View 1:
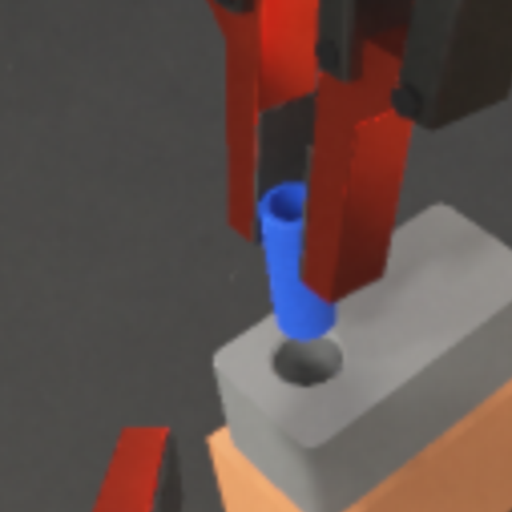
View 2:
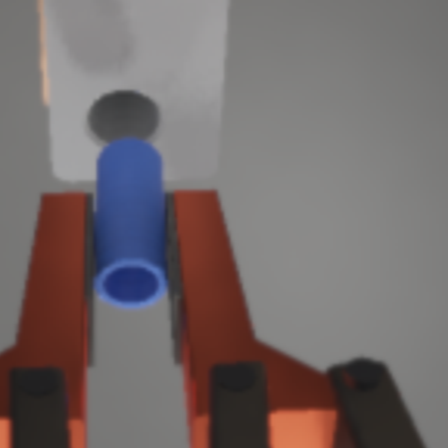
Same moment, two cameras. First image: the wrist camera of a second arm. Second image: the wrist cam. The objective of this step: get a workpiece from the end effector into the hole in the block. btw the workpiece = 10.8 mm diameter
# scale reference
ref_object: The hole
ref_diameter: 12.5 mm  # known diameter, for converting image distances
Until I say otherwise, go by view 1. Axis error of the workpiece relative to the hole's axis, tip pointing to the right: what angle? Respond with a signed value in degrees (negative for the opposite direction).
0
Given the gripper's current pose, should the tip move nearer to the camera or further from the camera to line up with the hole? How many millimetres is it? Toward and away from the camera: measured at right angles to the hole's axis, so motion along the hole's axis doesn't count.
further, 0.4 mm
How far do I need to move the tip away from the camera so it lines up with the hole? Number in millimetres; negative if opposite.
+0.4
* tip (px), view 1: x=306, y=316
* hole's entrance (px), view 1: x=307, y=356
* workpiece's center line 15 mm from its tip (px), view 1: x=299, y=256
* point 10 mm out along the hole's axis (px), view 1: x=303, y=320
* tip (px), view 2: x=129, y=163
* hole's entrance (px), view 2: x=123, y=121
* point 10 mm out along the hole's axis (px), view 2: x=125, y=160
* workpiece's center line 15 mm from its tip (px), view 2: x=130, y=228
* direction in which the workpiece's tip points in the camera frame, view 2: [-0.02, -0.60, 0.80]
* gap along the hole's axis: 11.2 mm
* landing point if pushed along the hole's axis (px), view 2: x=128, y=119
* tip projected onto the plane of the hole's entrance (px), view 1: x=311, y=357
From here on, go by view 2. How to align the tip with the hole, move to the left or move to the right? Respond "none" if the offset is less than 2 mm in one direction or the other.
none
